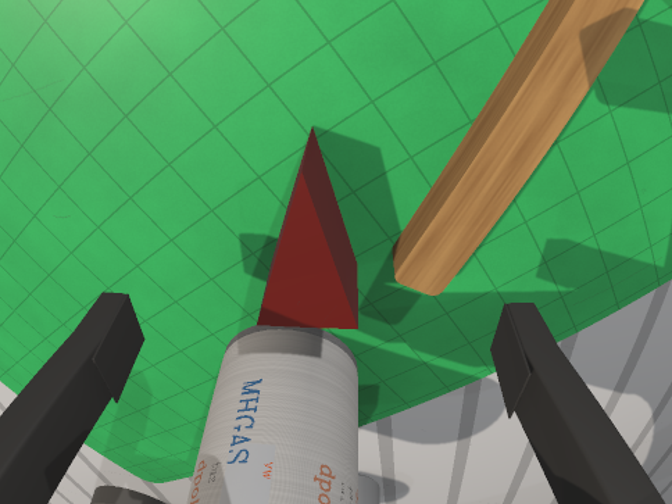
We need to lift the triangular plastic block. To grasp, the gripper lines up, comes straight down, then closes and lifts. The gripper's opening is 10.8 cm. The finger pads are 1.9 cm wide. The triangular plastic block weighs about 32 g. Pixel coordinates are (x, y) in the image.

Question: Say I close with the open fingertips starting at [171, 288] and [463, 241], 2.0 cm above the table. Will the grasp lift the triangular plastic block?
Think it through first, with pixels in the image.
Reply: Way in: clear.
The fingers overlap it by 1.6 cm from their tips.
Width at the pads: 3.2 cm
Once gripped, the pads press on it head-on.
Weight: about 32 g
Center of mass: [309, 250], 0.7 cm horizontally from the middle of where it's gripped
The pads can hold that.
Answer: Yes.
